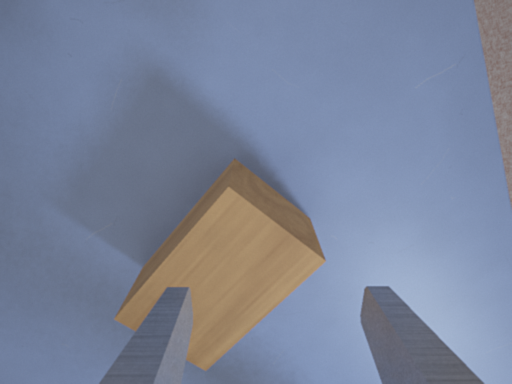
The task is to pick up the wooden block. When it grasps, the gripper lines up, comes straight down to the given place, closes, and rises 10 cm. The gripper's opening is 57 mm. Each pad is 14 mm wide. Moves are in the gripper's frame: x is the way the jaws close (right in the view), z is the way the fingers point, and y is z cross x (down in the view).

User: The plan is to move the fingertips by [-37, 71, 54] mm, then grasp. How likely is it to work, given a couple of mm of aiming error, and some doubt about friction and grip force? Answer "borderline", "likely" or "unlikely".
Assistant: unlikely

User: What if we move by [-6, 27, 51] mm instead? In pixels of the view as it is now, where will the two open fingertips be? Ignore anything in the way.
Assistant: [203, 275] and [313, 274]

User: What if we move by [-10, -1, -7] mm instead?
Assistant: [156, 315] and [338, 314]

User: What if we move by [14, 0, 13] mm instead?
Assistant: [236, 277] and [388, 276]

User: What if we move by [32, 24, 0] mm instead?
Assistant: [285, 355] and [441, 354]

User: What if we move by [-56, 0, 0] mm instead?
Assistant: [24, 304] and [195, 303]

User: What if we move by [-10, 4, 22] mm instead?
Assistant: [179, 272] and [319, 271]

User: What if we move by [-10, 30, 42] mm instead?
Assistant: [192, 290] and [307, 290]
